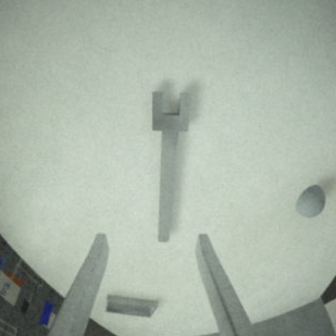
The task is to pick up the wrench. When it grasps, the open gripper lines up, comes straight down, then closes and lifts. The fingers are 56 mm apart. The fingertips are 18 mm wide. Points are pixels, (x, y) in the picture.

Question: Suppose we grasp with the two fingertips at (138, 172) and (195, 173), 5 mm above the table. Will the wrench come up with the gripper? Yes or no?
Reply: Yes
